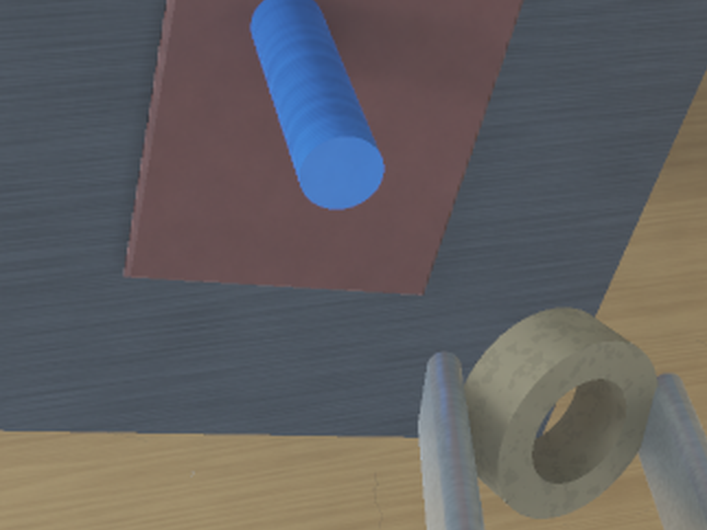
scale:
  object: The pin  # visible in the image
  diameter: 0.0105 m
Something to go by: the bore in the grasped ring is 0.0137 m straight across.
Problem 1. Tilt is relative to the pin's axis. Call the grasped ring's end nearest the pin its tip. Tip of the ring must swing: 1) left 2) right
2
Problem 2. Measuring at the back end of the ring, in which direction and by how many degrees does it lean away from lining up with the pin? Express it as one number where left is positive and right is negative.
-20.6°
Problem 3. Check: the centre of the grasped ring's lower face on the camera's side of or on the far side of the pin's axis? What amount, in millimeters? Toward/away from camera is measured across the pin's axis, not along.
far side, 20.7 mm
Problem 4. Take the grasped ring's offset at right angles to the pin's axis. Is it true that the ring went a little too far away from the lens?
Yes
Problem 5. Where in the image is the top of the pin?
(341, 173)
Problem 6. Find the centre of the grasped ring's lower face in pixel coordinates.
(533, 395)
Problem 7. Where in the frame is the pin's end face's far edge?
(356, 205)
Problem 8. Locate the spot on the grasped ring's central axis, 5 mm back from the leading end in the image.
(559, 415)
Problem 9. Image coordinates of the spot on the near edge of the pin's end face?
(327, 140)
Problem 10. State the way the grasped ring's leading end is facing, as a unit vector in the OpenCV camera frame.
[-0.56, -0.46, 0.69]
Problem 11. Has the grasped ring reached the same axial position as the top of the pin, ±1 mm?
no
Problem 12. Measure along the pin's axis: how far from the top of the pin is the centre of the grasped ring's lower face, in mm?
26.9 mm
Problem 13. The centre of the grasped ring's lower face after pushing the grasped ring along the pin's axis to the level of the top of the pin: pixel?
(470, 257)
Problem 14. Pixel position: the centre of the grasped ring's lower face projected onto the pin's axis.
(393, 313)
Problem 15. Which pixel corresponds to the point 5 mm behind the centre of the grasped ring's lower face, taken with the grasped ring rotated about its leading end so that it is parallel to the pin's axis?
(546, 424)
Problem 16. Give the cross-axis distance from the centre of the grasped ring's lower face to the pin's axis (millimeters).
23.4 mm
